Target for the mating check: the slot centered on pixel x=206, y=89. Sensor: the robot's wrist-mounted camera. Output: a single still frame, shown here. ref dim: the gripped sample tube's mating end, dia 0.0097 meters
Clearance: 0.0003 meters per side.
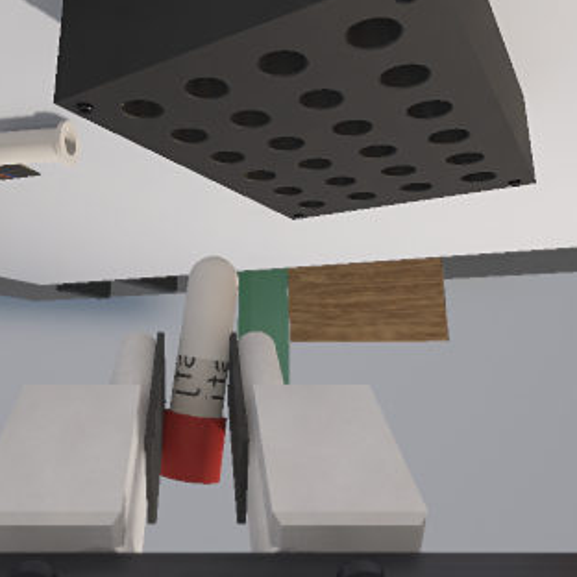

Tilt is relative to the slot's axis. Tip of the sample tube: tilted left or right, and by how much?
Right by 7°
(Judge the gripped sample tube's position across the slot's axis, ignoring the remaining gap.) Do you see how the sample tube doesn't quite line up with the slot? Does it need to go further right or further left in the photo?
It needs to go further left.
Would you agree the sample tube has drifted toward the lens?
Yes
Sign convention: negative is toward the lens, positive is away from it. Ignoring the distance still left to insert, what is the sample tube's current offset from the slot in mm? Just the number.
-8.6
